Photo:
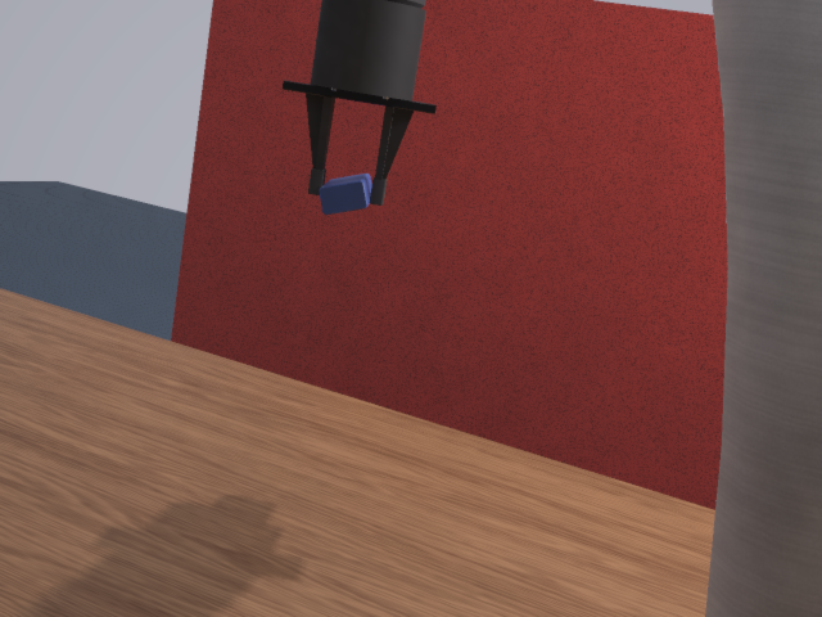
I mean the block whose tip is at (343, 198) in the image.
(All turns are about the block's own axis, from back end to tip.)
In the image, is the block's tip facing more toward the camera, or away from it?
Toward
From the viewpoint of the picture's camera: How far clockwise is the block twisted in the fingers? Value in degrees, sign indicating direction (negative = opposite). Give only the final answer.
-19
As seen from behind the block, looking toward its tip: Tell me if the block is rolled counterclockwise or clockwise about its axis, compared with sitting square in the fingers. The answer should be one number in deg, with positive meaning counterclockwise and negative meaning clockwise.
-19
